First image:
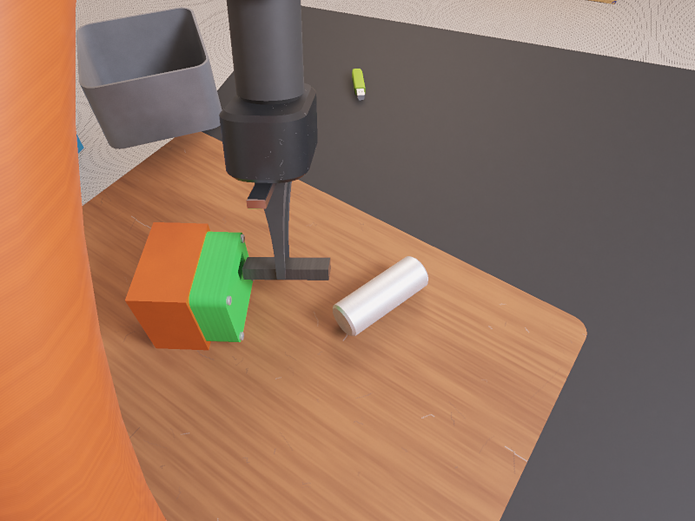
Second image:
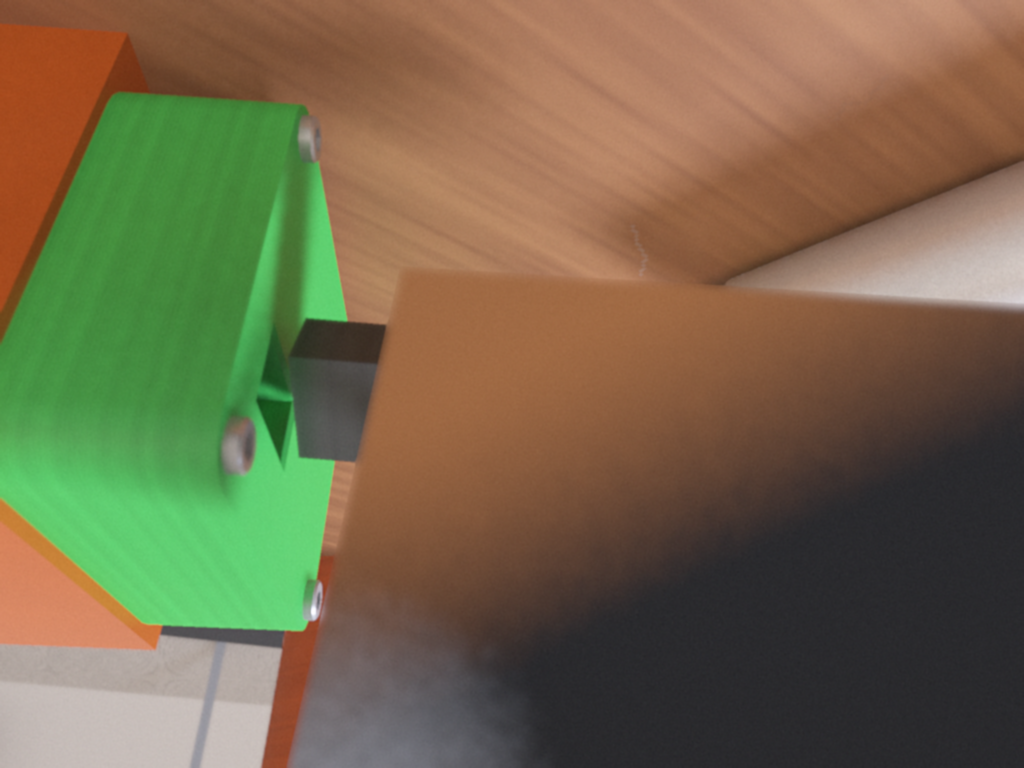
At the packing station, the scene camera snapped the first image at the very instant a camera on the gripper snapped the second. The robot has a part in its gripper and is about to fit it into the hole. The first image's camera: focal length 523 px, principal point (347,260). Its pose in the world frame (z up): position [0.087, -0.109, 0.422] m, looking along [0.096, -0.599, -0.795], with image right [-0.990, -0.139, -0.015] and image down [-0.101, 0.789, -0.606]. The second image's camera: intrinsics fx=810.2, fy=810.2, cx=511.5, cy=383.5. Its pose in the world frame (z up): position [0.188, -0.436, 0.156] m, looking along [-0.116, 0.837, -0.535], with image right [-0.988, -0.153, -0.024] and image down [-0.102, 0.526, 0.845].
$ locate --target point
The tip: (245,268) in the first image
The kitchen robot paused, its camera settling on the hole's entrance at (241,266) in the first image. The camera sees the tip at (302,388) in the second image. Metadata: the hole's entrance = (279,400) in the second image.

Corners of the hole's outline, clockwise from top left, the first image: (242,252), (244,260), (240,280), (238,271)
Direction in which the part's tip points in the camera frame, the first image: [-1.00, -0.01, 0.07]
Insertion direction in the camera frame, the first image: [-1.00, -0.03, 0.04]
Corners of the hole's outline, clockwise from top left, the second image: (273,328), (296,401), (284,466), (257,399)
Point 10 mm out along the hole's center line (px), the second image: (351,404)
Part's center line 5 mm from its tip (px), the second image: (337,391)
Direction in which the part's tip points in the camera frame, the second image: [-1.00, -0.08, -0.02]
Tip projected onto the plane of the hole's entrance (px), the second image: (282,387)
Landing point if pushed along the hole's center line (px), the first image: (241,268)
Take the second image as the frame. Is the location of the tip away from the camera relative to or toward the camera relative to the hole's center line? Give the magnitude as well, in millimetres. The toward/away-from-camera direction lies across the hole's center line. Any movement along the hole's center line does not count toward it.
1.2 mm away
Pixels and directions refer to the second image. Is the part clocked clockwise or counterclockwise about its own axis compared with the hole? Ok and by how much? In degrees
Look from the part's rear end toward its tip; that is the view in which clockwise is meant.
21° clockwise
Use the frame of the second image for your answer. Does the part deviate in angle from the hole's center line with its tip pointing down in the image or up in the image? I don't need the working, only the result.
Up
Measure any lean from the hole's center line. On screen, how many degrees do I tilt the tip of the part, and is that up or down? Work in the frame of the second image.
2°, down
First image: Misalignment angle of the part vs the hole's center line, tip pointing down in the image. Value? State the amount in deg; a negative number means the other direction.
1
